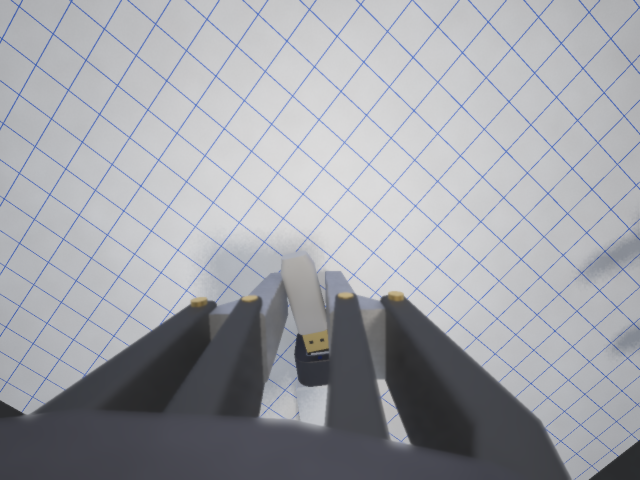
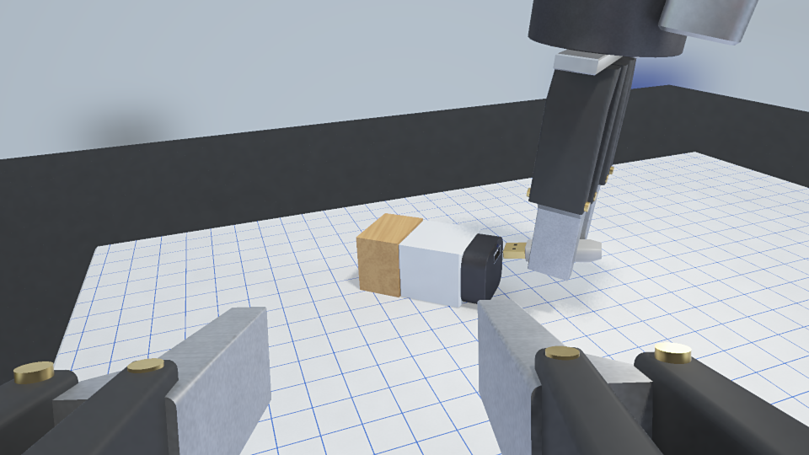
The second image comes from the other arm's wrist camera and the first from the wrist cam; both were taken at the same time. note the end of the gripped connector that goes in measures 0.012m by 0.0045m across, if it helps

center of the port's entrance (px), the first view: (319, 350)
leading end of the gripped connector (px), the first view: (319, 347)
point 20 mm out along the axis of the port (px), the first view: (315, 315)
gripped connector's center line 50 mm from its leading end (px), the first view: (294, 256)
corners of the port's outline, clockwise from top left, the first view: (307, 348), (332, 345), (332, 352), (307, 355)
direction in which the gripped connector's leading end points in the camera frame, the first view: [0.21, 0.93, 0.31]
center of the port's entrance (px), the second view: (497, 254)
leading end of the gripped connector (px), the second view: (504, 250)
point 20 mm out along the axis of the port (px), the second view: (533, 259)
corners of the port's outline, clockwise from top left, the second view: (500, 245), (499, 253), (493, 263), (494, 254)
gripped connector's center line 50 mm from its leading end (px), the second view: (600, 250)
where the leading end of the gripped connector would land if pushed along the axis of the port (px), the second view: (497, 249)
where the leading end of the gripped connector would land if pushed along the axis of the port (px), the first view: (320, 354)
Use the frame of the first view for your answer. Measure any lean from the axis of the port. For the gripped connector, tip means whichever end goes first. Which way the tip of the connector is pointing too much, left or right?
It points too much to the right.
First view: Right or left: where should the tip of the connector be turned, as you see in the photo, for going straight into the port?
left
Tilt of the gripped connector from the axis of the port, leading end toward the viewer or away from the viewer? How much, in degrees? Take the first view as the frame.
away, 6.3°
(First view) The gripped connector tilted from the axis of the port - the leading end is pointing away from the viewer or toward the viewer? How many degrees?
away, 6.3°
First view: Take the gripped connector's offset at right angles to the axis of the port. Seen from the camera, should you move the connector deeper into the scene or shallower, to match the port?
Deeper
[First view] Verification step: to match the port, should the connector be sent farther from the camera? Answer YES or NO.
YES
